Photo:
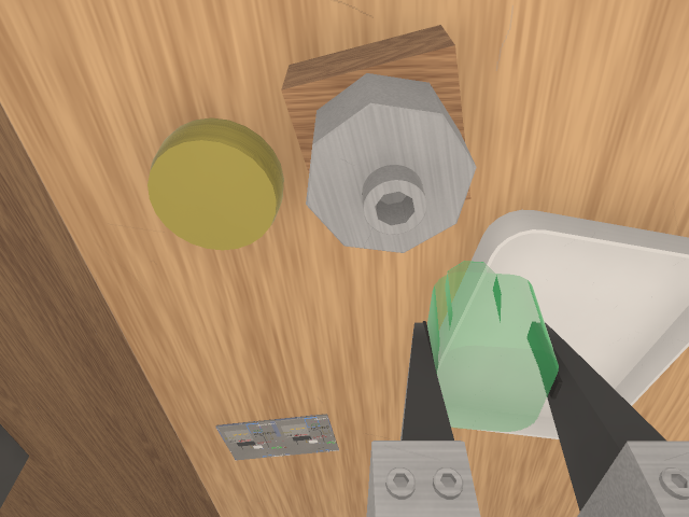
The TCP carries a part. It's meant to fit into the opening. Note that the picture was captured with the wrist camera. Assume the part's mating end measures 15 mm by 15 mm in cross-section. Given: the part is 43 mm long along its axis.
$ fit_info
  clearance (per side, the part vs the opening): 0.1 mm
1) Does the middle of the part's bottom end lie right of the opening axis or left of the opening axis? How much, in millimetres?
19.9 mm right

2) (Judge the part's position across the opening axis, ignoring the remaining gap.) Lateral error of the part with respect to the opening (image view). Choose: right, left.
Right

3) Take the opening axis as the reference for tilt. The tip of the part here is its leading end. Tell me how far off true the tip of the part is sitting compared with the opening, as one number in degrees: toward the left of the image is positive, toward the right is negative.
-5°
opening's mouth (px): (394, 208)
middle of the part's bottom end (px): (469, 279)
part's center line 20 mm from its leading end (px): (478, 325)
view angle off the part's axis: 41°

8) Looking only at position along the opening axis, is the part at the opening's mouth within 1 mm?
no
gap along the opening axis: 49.7 mm
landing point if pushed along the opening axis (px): (444, 198)
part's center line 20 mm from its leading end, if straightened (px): (484, 325)
